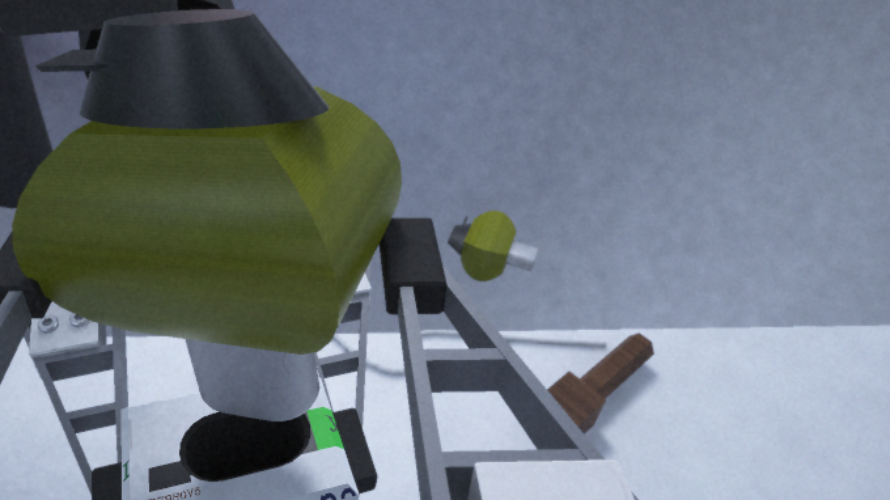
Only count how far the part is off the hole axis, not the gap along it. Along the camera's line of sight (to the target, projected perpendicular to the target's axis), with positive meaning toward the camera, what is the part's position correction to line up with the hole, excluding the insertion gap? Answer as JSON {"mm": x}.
{"mm": 1.4}
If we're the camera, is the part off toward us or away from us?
away from us
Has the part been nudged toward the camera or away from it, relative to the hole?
Away from it
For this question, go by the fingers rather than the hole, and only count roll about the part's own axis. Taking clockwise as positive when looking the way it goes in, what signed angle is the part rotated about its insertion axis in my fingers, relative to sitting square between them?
19°
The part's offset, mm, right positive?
3.8 mm
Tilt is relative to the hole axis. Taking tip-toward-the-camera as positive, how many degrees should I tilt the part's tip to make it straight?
-8 degrees
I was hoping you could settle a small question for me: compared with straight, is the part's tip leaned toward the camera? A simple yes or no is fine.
Yes
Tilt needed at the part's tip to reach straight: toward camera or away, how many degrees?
Away, 8°
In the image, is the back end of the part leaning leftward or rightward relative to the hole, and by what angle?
Leftward, 5°
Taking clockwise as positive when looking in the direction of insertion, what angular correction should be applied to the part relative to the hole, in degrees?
-34°
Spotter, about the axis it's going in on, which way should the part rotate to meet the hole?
Counterclockwise
